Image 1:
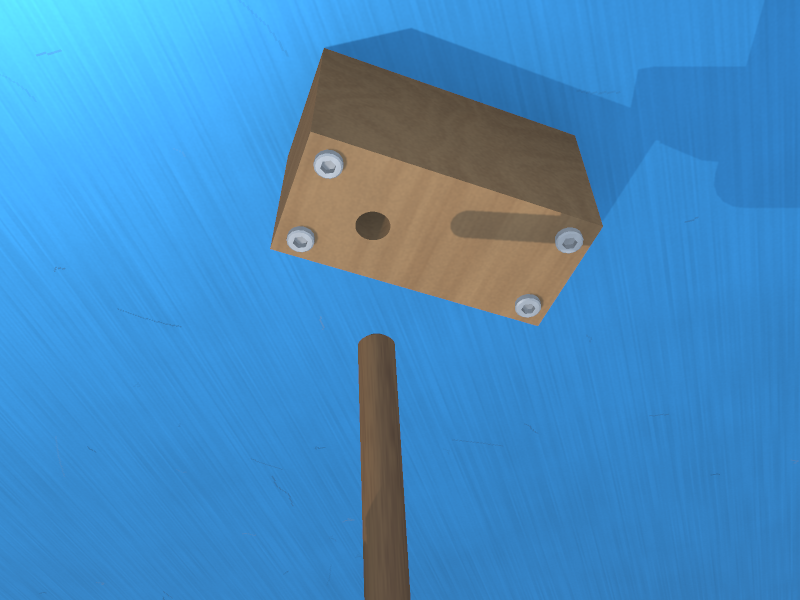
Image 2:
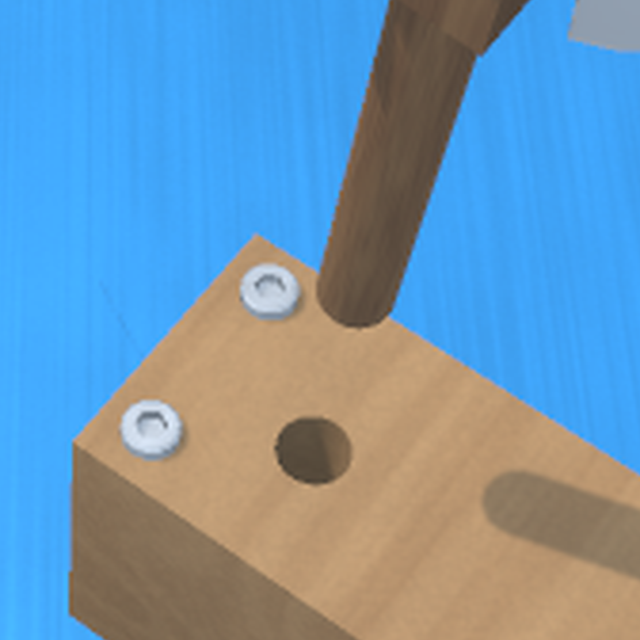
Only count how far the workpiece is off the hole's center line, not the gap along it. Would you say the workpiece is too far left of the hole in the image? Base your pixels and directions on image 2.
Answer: No
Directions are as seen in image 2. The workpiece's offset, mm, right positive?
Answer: 1.1 mm
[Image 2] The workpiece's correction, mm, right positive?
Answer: -1.1 mm
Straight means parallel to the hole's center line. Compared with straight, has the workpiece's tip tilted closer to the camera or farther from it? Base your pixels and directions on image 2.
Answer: Farther from the camera.
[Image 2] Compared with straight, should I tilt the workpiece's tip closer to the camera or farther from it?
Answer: Closer to the camera.
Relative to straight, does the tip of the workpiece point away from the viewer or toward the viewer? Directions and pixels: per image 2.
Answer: away
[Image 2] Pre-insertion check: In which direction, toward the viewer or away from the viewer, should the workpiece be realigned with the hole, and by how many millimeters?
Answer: Away from the viewer, 3.0 mm
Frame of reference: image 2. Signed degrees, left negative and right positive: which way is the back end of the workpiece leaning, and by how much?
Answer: +2.4°
